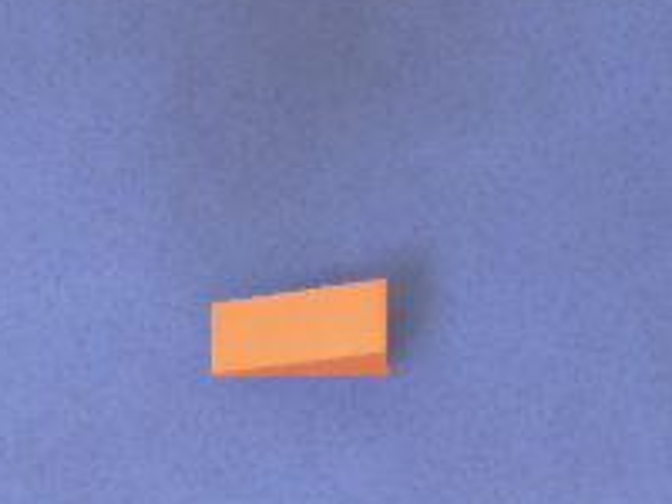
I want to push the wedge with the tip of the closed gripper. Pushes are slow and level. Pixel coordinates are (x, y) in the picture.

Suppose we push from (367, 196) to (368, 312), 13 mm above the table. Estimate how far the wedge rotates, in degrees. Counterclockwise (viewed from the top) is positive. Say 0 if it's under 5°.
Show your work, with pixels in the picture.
In the picture, it goes mostly down.
The center of mass is at (322, 331).
The push's line passes right of the center of mass.
Pushing down, right of the center of mass, turns it clockwise.
Answer: -27
